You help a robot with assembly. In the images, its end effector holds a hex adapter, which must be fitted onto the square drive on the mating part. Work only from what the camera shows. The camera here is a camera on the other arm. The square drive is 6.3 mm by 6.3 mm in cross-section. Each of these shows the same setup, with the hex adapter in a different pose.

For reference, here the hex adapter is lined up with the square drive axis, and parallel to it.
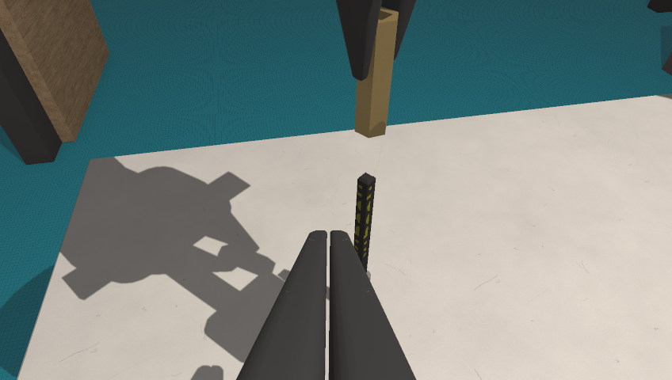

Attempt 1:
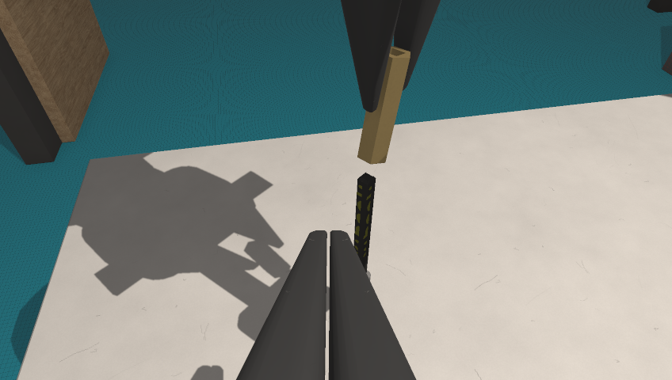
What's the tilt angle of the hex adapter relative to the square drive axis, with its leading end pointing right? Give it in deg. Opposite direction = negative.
-6.1
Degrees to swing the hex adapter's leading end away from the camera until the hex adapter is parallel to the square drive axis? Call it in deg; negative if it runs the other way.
+7.8
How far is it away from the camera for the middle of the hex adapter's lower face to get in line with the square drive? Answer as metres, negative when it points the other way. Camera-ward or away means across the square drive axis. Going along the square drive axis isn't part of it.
-0.0017
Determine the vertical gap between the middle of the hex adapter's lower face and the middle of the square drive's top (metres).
0.0110 m

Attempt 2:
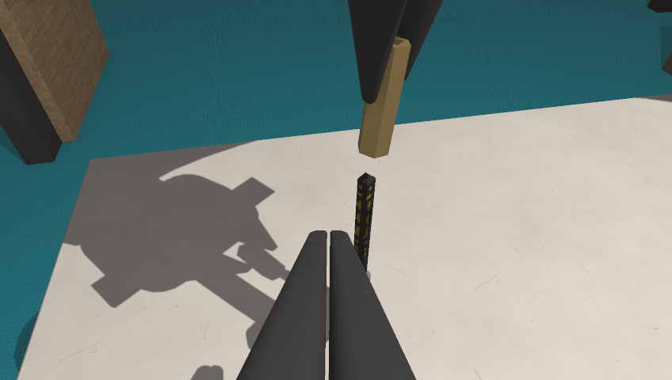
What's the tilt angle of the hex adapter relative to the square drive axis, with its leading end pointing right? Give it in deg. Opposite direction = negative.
-4.7
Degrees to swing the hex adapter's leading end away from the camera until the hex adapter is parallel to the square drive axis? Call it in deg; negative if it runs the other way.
+6.7
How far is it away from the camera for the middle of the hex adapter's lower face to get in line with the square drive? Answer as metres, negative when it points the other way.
+0.0010
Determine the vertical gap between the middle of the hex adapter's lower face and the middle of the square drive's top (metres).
0.0167 m

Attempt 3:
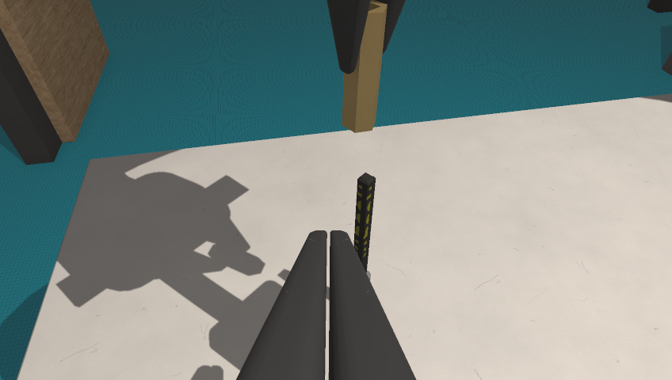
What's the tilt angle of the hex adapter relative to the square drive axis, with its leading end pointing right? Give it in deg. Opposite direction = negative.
-0.8
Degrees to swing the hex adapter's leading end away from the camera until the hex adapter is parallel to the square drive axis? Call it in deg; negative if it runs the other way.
+1.0
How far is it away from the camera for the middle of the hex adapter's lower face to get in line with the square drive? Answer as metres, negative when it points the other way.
+0.0011
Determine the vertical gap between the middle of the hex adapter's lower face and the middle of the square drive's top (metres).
0.0300 m

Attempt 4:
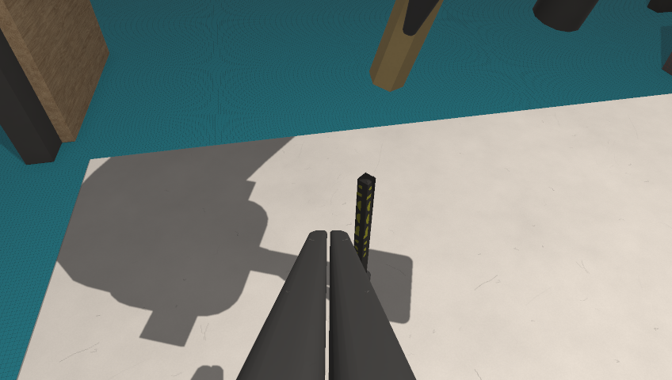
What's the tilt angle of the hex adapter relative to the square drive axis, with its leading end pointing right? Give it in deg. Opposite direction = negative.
-14.2
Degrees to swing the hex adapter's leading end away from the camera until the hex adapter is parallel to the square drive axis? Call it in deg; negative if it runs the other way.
-8.6
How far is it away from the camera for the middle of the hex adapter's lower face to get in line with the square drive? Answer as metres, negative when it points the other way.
-0.0044
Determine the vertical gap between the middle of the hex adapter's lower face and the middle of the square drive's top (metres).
0.0477 m

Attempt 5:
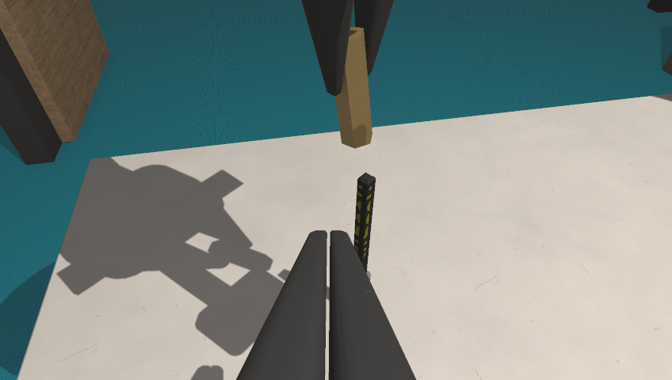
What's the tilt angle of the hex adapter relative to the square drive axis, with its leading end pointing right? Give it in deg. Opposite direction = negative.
+7.8
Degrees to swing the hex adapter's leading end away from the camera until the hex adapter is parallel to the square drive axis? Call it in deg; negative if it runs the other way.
+1.5
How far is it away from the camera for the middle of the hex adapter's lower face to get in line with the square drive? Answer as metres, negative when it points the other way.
-0.0034
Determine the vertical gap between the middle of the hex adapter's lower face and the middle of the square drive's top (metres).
0.0187 m

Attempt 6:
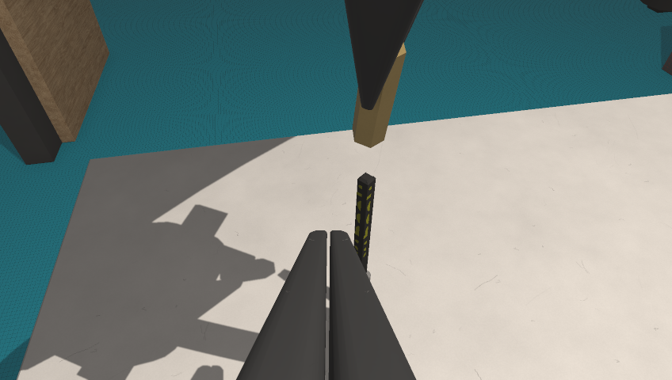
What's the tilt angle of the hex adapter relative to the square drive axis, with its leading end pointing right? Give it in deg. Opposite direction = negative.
-4.3
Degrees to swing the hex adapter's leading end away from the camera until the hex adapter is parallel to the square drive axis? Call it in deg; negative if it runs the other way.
-15.6
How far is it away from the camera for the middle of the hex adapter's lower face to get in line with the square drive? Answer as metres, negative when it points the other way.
+0.0008
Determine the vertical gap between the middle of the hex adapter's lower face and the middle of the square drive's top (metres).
0.0245 m

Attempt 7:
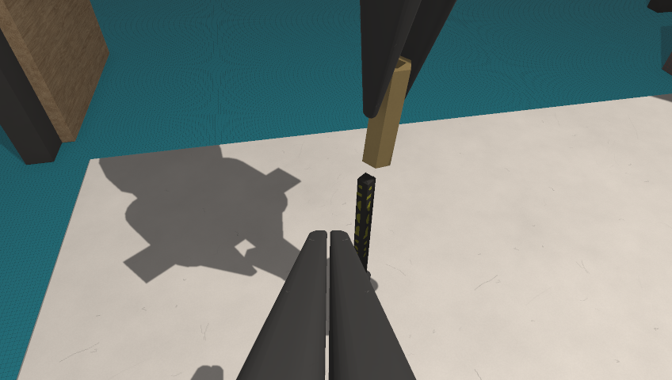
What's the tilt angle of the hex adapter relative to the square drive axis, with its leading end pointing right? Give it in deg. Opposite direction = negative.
-3.9
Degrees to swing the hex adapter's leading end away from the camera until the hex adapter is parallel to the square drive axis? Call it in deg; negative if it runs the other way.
-0.4
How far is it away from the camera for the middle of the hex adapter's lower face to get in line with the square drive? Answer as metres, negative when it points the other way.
-0.0030
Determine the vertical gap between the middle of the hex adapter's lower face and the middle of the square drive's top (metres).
0.0088 m
